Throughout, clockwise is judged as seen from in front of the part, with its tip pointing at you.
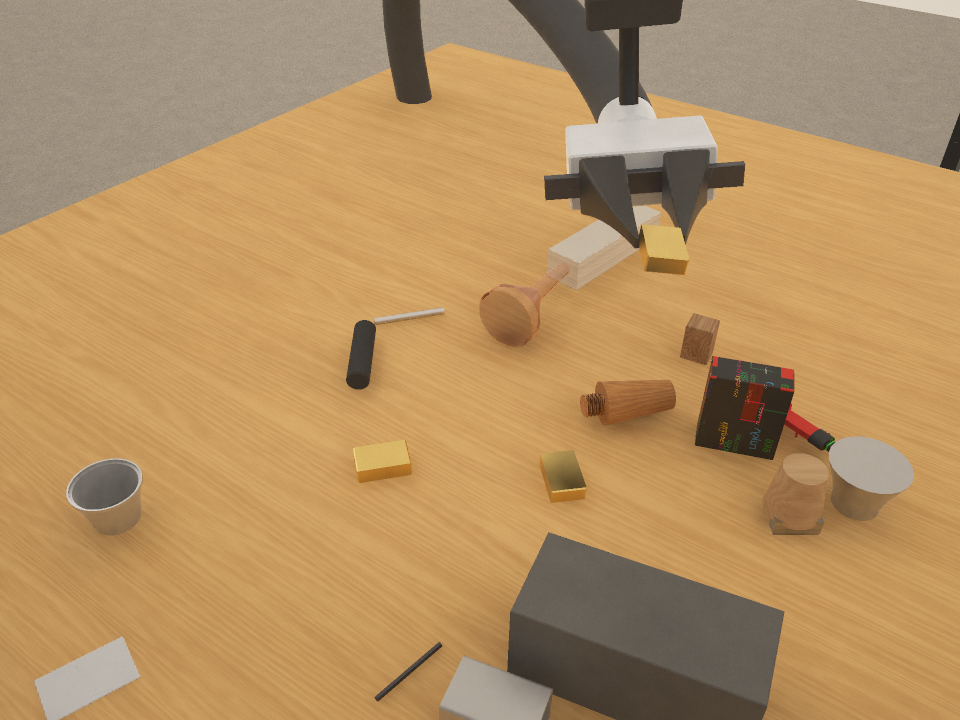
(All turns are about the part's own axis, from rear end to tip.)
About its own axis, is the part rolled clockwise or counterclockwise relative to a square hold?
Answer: clockwise
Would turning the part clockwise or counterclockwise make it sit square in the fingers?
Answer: counterclockwise
